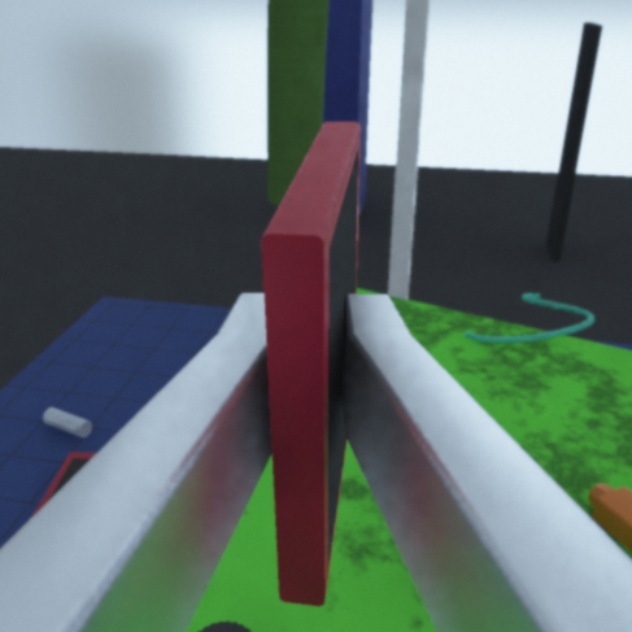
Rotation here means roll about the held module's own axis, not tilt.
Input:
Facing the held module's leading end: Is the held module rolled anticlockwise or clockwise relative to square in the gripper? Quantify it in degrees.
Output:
clockwise, 0.9 degrees
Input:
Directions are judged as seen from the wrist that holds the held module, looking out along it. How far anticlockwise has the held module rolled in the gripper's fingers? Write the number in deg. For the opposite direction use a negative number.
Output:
0.9
